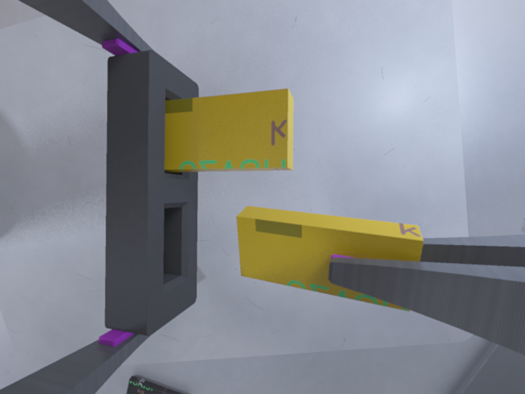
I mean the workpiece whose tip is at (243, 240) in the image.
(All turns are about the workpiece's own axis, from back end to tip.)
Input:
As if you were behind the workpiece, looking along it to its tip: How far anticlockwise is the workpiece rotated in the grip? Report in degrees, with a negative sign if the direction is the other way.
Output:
11

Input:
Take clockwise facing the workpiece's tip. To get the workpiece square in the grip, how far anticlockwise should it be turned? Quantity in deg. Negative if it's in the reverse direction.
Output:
11

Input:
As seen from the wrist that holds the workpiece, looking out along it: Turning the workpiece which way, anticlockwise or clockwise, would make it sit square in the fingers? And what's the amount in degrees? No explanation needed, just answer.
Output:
Clockwise, 11°
